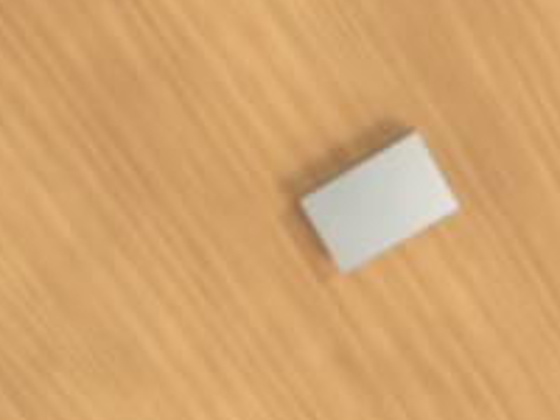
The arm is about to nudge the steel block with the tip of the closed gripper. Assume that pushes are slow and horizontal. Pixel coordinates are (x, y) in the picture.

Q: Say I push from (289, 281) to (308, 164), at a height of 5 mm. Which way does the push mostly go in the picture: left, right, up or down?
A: up

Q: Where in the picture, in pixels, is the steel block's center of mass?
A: (377, 200)

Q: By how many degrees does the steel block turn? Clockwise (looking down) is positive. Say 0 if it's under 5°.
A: 29
